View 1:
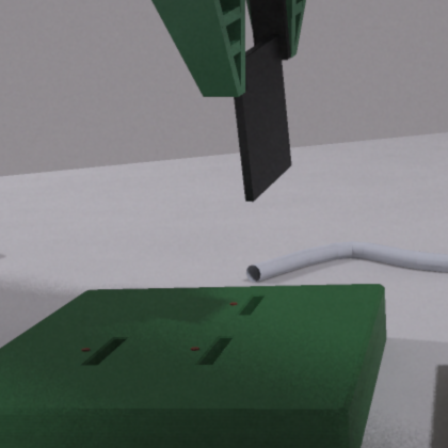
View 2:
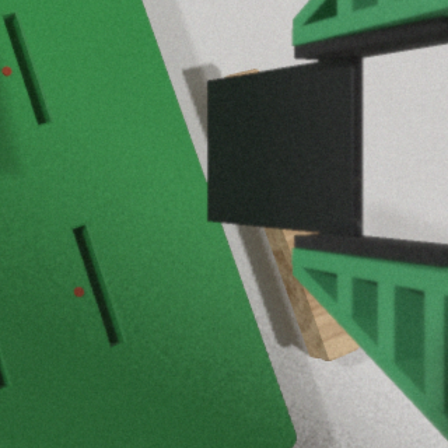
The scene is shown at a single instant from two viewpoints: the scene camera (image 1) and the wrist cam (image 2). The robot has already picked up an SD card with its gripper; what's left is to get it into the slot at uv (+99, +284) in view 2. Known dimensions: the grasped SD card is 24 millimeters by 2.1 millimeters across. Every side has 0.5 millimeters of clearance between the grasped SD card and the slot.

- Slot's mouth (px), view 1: (215, 349)
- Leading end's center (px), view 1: (269, 183)
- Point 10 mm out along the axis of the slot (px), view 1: (213, 306)
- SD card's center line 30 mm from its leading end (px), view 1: (256, 56)
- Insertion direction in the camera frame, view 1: [0.06, 0.98, 0.18]
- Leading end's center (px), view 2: (211, 151)
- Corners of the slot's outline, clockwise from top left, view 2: (73, 228), (86, 224), (125, 342), (112, 347)
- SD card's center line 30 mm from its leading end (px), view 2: (347, 146)
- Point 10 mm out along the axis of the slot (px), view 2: (120, 280)
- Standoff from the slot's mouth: 35 mm
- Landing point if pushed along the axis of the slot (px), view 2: (120, 192)
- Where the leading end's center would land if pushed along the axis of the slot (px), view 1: (277, 331)
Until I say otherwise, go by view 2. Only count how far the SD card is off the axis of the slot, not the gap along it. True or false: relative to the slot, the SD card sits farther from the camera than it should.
True
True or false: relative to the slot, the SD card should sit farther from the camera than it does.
False
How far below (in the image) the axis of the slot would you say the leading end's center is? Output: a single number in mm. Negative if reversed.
-17
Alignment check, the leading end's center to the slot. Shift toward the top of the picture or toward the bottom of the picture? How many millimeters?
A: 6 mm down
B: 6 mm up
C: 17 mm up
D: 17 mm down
D
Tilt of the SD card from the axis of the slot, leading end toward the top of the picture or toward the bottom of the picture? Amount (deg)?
Up, 14°
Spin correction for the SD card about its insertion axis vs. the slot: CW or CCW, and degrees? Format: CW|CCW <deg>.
CCW 14
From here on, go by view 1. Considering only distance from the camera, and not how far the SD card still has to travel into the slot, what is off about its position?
It is too far from the camera
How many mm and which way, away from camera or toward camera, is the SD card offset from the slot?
14 mm away from the camera.
